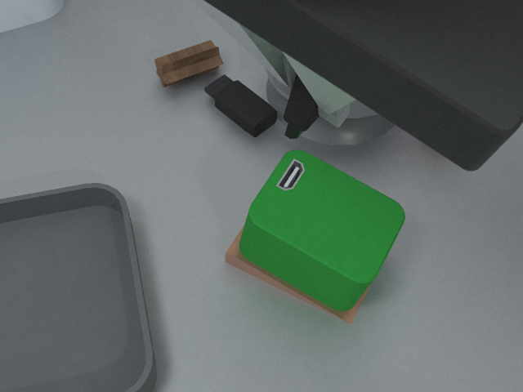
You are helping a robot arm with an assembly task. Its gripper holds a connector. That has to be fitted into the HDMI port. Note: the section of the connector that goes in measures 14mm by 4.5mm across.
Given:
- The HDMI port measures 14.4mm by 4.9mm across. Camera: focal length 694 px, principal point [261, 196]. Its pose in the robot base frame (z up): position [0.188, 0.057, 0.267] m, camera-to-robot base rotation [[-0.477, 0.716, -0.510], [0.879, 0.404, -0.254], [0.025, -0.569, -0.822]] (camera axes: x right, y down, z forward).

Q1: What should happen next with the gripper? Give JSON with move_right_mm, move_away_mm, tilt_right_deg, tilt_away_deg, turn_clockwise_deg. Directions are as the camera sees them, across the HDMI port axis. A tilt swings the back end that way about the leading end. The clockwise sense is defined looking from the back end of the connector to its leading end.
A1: {"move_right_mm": 3.8, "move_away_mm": -0.6, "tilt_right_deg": 0, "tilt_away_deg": 0, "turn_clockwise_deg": -7}
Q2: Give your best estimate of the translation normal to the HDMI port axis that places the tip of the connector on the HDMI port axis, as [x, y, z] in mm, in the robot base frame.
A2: [-0.1, 3.8, -0.6]
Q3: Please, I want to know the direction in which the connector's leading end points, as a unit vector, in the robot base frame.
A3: [0.00, -0.16, -0.99]
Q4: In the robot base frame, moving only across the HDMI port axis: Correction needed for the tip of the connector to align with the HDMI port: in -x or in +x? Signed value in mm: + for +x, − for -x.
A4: 0
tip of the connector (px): [299, 127]
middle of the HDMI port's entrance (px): [292, 175]
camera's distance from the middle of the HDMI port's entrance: 28.4 cm
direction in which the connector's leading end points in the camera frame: [-0.16, 0.50, 0.85]
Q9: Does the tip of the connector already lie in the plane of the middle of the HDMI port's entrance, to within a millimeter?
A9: no
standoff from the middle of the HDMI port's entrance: 31 mm
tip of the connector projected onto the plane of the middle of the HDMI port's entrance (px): [283, 171]
